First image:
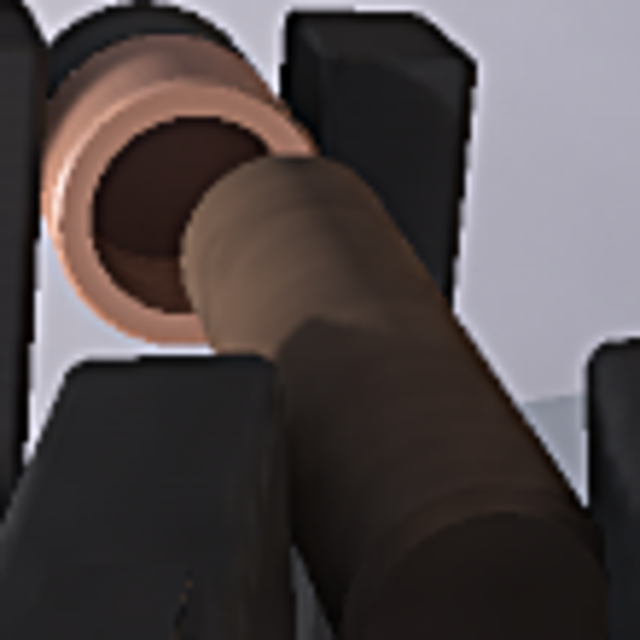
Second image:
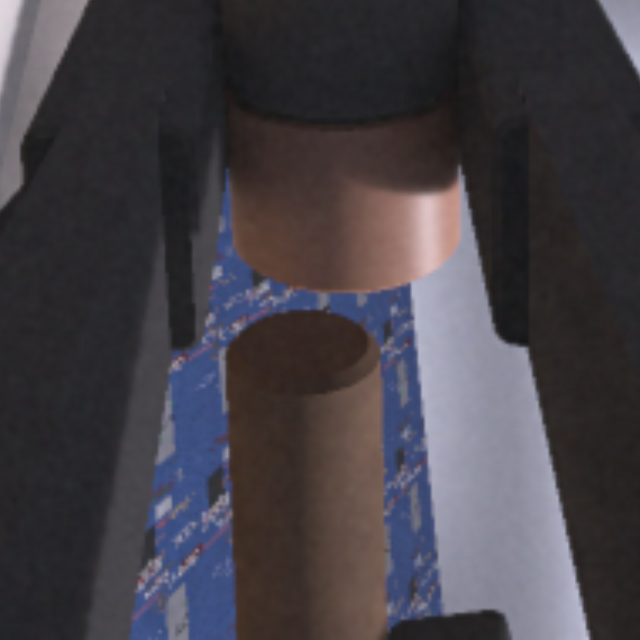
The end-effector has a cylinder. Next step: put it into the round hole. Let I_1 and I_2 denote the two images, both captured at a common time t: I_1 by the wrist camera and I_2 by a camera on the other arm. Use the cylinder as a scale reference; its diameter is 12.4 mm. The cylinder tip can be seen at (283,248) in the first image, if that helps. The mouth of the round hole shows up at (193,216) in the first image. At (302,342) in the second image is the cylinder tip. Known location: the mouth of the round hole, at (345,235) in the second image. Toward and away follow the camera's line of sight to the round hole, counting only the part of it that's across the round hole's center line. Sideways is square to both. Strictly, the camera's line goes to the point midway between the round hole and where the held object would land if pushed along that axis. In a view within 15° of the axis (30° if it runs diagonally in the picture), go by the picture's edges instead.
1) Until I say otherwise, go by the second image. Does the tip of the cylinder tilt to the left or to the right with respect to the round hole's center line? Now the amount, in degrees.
0°

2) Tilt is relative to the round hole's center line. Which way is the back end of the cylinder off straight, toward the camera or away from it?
Toward the camera, by 4°.

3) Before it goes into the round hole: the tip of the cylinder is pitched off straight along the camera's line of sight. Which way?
Away from the lens

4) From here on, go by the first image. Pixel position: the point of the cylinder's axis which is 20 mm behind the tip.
(359,387)

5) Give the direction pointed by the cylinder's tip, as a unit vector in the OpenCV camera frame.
[-0.21, -0.31, 0.93]

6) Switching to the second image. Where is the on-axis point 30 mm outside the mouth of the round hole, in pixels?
(355,570)

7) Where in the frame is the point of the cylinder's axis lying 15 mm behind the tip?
(307,514)

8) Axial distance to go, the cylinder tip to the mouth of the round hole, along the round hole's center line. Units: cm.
0.98 cm

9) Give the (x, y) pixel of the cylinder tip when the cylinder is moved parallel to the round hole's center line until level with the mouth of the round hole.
(298,230)

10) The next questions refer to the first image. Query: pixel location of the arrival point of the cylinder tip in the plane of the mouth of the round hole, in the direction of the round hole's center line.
(253,201)
